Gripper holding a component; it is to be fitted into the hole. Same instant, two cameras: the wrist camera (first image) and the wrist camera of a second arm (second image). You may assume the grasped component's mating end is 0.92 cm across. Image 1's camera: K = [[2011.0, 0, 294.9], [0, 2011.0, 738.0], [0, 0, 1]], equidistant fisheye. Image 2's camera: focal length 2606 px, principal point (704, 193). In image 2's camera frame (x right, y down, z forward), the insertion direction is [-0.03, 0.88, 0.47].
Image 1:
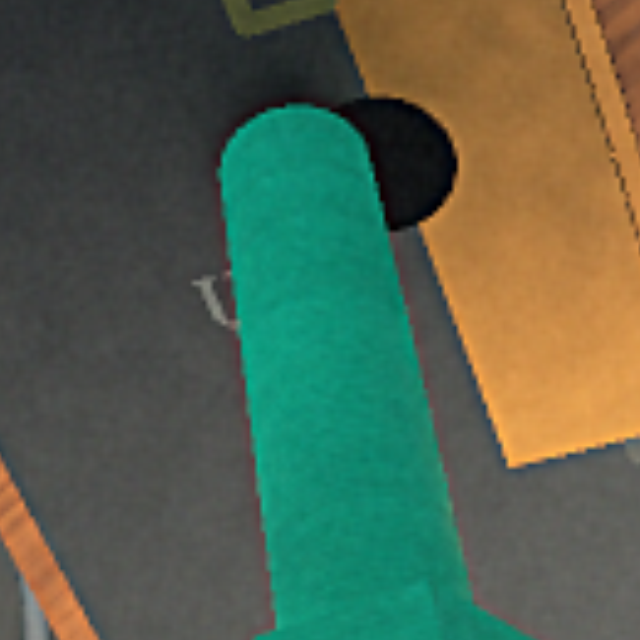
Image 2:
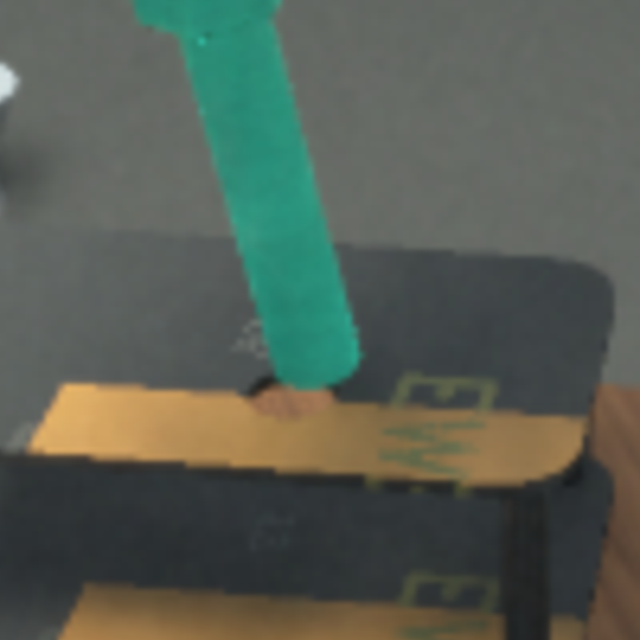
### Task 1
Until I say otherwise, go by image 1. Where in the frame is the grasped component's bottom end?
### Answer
(295, 170)
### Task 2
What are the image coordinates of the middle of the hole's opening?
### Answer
(380, 165)
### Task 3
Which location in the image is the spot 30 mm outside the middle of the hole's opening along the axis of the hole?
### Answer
(352, 432)
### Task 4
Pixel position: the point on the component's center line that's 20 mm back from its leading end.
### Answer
(330, 364)
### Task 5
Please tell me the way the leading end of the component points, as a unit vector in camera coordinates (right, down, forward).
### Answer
[-0.09, -0.73, 0.67]
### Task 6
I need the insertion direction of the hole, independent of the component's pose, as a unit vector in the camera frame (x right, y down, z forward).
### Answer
[0.08, -0.67, 0.74]
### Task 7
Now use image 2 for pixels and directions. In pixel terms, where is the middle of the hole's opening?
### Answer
(292, 394)
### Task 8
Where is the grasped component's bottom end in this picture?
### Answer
(317, 362)
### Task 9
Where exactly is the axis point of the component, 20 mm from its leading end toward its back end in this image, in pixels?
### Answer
(275, 209)
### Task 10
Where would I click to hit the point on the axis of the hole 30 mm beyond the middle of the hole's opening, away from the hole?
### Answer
(276, 138)
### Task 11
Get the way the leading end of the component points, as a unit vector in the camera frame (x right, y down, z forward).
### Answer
[0.13, 0.81, 0.57]
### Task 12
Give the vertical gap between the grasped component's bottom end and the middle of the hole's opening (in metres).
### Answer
0.001
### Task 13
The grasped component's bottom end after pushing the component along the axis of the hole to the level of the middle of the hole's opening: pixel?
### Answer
(318, 370)
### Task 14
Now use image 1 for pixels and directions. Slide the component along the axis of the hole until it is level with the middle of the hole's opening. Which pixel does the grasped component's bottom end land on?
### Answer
(296, 163)
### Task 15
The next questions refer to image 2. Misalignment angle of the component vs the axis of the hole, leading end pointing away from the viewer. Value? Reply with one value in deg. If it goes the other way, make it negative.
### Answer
5
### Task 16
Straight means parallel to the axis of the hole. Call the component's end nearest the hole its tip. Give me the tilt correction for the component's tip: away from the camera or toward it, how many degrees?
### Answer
Toward the camera, 5°
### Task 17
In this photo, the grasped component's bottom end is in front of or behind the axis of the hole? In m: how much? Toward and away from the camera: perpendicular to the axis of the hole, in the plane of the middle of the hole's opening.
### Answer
0.004 m behind
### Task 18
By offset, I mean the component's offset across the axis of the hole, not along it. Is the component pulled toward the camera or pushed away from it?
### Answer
pushed
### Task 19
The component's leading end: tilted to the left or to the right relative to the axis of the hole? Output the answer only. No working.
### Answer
Right
